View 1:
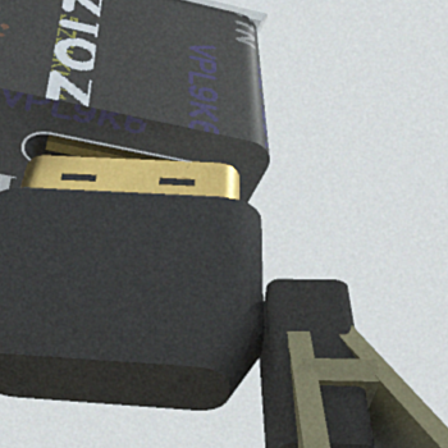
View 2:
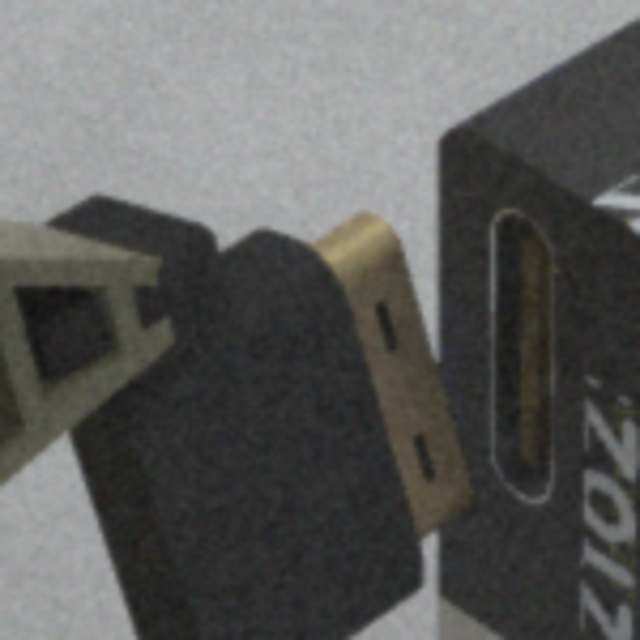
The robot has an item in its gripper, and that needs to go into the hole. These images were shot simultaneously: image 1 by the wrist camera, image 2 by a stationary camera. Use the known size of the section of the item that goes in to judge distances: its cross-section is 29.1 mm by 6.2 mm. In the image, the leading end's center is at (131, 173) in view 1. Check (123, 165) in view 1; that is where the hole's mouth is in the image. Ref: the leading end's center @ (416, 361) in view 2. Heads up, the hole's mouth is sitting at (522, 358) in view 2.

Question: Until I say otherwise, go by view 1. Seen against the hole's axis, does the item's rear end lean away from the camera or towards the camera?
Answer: Towards
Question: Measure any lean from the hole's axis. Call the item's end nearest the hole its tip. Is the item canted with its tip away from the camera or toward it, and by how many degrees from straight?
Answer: Tip away from the camera, 1.9°
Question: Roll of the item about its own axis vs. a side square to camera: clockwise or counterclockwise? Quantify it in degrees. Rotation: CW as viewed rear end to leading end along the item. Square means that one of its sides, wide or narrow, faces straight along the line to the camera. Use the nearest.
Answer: Counterclockwise, 8.2°
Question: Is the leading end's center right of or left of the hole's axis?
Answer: Right
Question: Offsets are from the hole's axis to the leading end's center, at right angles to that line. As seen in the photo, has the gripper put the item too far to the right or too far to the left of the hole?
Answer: It has put it too far to the right.
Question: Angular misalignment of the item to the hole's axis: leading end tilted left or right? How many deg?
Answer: Right, 3.4°
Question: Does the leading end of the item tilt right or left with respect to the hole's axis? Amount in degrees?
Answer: Right, 3.4°
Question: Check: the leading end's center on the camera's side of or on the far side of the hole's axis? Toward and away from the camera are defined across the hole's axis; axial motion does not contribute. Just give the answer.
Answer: Camera's side
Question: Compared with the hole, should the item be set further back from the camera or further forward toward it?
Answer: Further back
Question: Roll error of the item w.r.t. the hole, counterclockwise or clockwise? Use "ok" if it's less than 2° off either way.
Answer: Counterclockwise
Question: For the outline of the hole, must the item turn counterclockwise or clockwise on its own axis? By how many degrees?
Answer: Clockwise, 16.6°
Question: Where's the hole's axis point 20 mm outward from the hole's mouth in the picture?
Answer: (115, 279)
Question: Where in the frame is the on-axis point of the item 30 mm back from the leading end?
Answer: (102, 373)
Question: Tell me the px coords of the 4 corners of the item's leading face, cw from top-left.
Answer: (25, 153), (238, 162), (236, 194), (31, 184)
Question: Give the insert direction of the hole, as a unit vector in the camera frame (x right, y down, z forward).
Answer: [0.04, -0.73, 0.68]
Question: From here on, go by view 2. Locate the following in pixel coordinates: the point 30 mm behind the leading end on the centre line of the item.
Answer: (147, 539)
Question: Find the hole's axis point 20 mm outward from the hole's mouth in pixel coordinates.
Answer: (351, 465)
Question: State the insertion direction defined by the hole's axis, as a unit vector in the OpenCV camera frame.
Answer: [0.66, -0.49, 0.57]
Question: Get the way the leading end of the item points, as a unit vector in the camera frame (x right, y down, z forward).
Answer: [0.67, -0.53, 0.52]
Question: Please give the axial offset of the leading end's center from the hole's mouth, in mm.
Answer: 6.7 mm
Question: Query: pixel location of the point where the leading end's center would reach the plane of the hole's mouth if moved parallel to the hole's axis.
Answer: (472, 326)
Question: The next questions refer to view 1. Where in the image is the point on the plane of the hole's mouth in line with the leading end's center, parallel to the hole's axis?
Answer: (134, 138)
